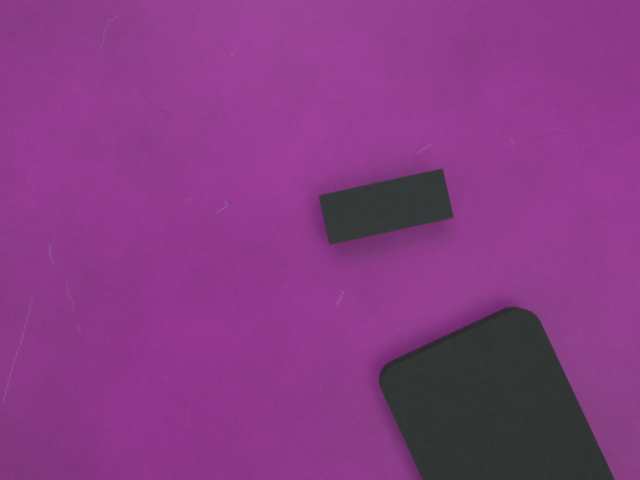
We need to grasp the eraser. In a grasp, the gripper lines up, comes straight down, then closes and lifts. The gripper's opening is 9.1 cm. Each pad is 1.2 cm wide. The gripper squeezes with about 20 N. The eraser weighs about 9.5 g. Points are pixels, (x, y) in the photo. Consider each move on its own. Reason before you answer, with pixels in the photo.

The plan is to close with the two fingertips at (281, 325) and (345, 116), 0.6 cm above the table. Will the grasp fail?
Way in: clear.
The fingers overlap it by 0.6 cm from their tips.
They meet a corner or a slope.
That's too steep for friction to hold.
Answer: Yes

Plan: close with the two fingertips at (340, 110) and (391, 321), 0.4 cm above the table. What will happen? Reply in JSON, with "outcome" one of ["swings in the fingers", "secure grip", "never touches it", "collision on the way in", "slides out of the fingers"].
Way in: clear.
The fingers overlap it by 0.7 cm from their tips.
Width at the pads: 1.9 cm
Once gripped, the pads press on it head-on.
Weight: about 9.5 g
Center of mass: (384, 207), 0.8 cm horizontally from the middle of where it's gripped
The pads can hold that.
Answer: {"outcome": "secure grip"}

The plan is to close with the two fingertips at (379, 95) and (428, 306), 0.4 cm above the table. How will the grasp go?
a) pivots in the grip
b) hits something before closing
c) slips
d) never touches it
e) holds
Way in: clear.
The fingers overlap it by 0.7 cm from their tips.
Width at the pads: 2.0 cm
Once gripped, the pads press on it head-on.
Weight: about 9.5 g
Center of mass: (384, 207), 0.9 cm horizontally from the middle of where it's gripped
The pads can hold that.
Answer: e
